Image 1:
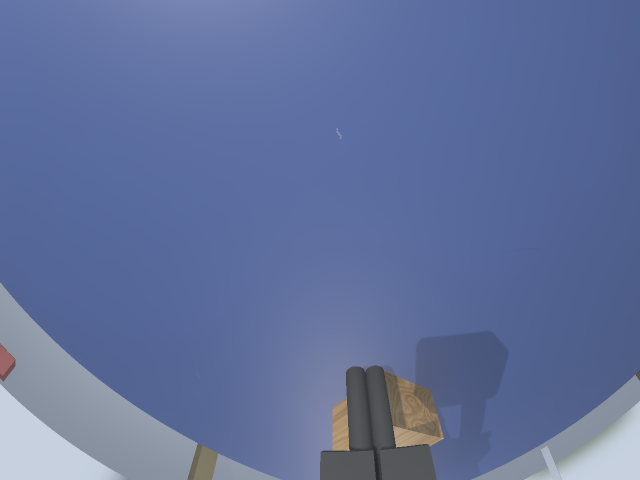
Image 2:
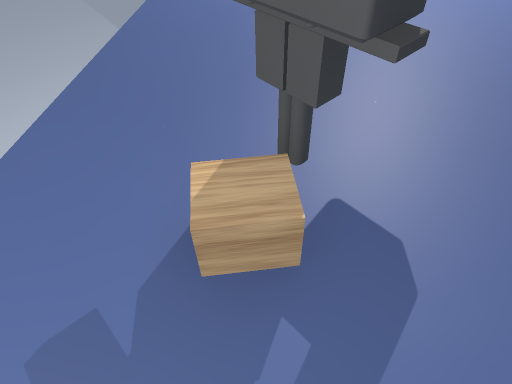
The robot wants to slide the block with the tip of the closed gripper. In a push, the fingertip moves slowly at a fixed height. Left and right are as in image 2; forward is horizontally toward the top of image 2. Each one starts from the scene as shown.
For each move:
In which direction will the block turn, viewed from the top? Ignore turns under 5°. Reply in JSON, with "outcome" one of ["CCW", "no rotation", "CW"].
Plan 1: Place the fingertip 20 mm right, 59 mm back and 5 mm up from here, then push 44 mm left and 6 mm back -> {"outcome": "CW"}
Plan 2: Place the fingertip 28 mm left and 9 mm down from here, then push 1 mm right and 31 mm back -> {"outcome": "no rotation"}
